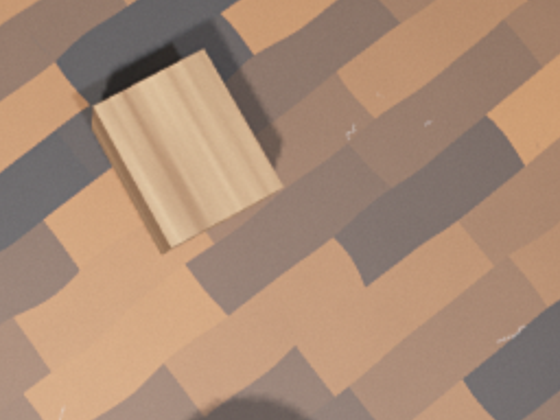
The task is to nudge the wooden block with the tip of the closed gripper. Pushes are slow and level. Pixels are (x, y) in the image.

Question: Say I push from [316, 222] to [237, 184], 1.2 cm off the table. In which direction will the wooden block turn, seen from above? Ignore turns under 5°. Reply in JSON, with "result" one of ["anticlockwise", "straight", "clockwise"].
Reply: {"result": "straight"}
